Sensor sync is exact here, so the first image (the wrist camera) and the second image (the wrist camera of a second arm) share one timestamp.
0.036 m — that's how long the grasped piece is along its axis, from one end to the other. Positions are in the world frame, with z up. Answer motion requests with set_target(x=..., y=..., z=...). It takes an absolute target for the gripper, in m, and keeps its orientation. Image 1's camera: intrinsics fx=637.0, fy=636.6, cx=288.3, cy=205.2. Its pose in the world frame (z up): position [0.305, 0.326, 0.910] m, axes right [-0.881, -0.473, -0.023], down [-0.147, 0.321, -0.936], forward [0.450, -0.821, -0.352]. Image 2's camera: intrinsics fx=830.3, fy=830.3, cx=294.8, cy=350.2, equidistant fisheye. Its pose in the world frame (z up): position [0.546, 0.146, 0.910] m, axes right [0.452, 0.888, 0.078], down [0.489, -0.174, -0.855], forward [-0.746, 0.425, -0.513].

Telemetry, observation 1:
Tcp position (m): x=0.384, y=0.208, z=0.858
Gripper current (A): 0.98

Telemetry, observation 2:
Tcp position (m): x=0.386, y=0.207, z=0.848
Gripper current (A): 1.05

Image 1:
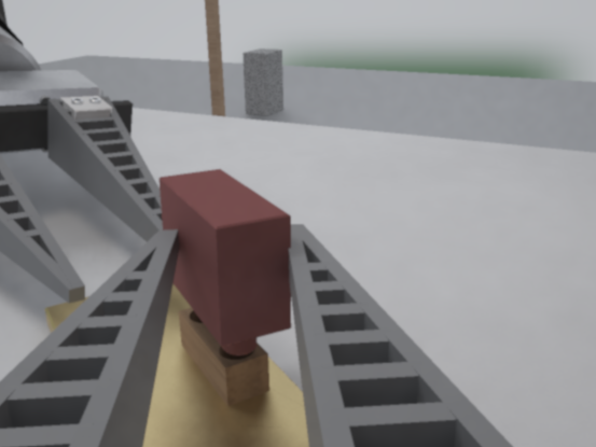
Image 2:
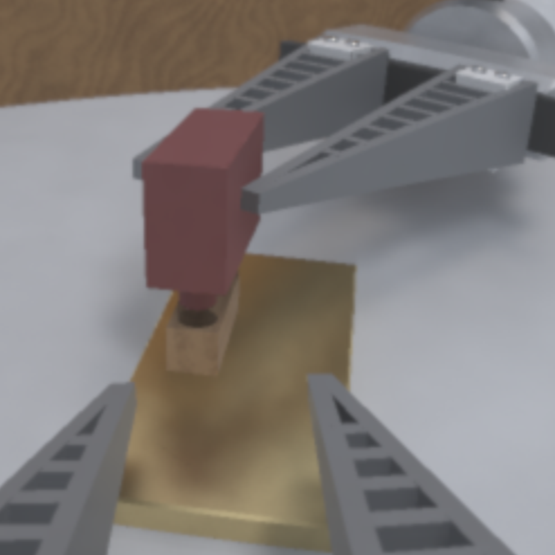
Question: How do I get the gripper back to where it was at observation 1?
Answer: set_target(x=0.384, y=0.208, z=0.858)
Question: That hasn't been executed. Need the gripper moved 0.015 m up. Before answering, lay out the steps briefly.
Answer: Now at x=0.386, y=0.207, z=0.848
Move by x=0.000, y=0.000, z=0.015
x: 0.386 + 0.000 = 0.386
y: 0.207 + 0.000 = 0.207
z: 0.848 + 0.015 = 0.863
=> set_target(x=0.386, y=0.207, z=0.863)
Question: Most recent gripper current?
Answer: 1.05 A
